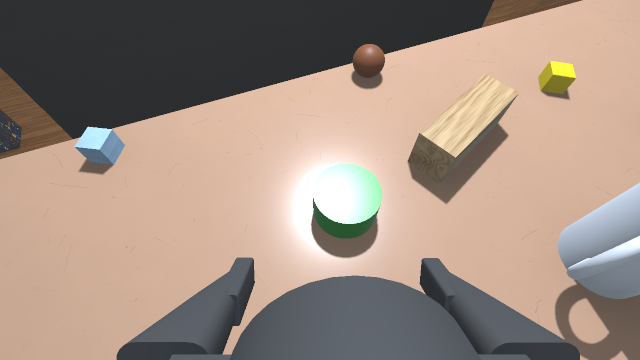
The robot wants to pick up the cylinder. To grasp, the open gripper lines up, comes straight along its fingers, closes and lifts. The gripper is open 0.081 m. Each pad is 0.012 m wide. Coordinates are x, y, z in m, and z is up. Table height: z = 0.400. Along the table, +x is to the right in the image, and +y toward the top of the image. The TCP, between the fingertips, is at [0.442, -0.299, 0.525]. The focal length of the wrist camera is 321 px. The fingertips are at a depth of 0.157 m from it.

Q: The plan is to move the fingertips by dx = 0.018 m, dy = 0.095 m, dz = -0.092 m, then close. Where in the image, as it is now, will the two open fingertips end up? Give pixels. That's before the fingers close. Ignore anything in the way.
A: [302, 194] and [394, 194]

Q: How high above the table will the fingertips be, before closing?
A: 0.032 m

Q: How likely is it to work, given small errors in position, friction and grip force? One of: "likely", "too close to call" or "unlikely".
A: likely

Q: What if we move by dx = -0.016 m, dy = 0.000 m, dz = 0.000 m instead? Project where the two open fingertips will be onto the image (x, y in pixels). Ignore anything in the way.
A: [222, 270] and [388, 271]

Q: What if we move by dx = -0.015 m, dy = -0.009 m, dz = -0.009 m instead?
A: [225, 293] and [388, 293]

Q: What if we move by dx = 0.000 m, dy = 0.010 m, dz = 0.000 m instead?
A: [256, 251] and [417, 251]

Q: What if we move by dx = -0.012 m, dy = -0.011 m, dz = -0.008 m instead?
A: [230, 298] and [395, 298]
